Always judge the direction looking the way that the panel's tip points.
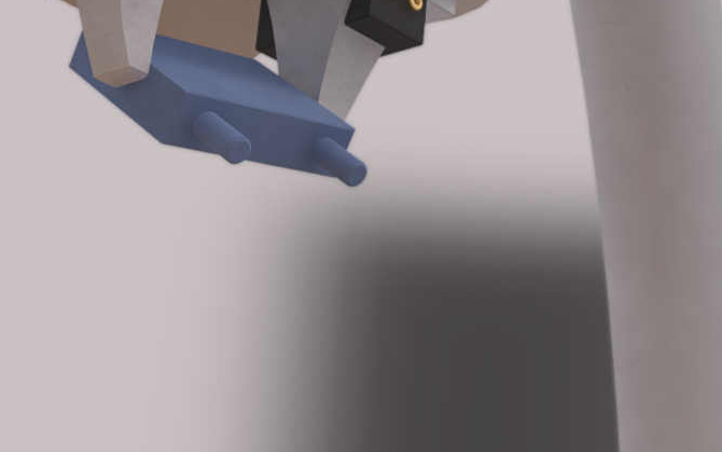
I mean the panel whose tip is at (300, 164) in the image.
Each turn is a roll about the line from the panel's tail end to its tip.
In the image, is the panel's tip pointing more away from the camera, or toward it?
toward
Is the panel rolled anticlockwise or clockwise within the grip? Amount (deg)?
10 degrees clockwise
